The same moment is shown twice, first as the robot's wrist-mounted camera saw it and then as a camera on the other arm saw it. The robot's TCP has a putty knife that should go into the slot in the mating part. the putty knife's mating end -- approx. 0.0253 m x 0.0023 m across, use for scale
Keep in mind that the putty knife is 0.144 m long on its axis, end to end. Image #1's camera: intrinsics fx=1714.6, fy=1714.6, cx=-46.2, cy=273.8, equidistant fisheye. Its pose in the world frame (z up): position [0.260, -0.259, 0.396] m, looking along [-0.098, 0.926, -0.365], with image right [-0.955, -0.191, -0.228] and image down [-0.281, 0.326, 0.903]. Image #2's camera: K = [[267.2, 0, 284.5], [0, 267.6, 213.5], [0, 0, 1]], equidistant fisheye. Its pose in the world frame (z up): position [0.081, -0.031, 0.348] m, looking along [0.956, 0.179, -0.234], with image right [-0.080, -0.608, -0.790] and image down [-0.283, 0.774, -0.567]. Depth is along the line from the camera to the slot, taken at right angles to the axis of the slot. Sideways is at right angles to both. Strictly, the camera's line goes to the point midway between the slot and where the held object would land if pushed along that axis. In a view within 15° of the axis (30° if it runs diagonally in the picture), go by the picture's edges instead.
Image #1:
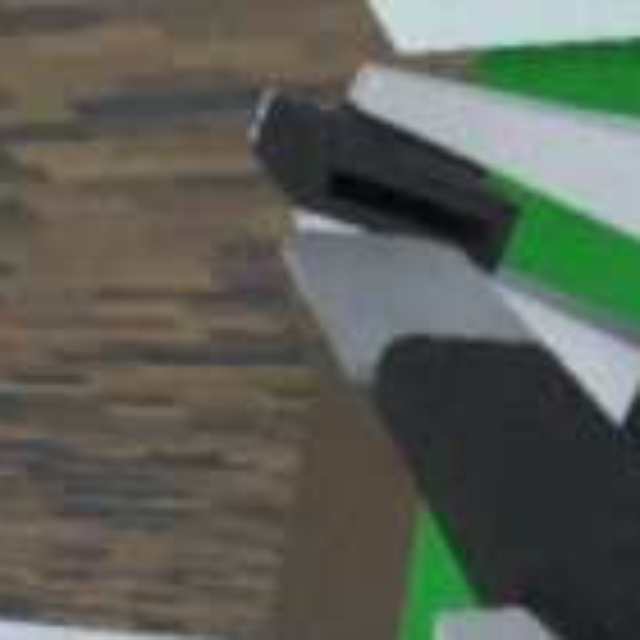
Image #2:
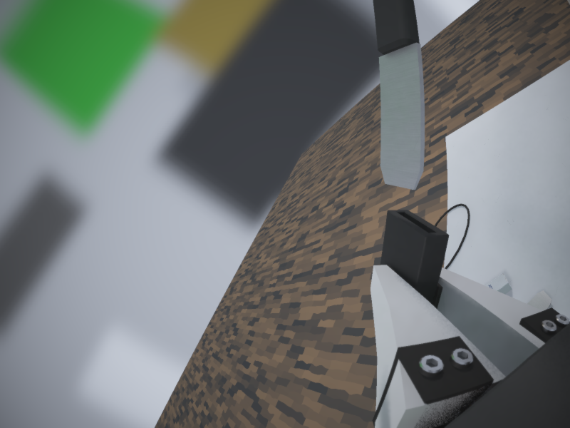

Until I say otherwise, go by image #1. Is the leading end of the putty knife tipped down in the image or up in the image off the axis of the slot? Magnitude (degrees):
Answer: down, 1°
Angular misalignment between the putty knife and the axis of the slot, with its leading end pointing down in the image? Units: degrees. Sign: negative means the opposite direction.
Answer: 1
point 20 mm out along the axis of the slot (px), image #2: (421, 172)
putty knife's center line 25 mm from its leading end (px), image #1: (397, 287)
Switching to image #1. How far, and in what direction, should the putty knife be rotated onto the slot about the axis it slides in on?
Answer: 14 degrees clockwise
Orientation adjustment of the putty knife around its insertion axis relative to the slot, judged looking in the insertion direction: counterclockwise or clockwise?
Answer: clockwise
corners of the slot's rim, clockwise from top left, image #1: (333, 167), (494, 222), (484, 247), (324, 193)
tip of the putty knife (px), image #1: (361, 236)
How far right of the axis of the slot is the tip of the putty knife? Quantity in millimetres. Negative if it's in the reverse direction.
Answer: -10.7
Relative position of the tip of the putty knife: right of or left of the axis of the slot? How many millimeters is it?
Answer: left, 10.7 mm
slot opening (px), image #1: (410, 208)
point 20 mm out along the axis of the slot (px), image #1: (448, 244)
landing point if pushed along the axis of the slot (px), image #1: (341, 214)
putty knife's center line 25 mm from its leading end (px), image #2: (401, 128)
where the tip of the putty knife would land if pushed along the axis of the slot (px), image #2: (396, 214)
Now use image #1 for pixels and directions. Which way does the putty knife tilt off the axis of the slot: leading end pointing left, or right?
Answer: right
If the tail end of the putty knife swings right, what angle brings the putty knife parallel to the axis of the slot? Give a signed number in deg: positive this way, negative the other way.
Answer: 3
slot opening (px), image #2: (415, 220)
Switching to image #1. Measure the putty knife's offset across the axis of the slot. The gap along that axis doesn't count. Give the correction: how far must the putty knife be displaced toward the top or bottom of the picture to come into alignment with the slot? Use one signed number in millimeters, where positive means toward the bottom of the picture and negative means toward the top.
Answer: -1.0 mm
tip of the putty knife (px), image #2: (399, 186)
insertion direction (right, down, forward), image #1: [-0.01, -0.29, 0.96]
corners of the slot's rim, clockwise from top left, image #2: (396, 211), (404, 211), (437, 231), (428, 232)
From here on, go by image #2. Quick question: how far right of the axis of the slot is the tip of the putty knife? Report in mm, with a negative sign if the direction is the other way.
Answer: -8.7
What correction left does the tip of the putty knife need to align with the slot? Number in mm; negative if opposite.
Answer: -8.7
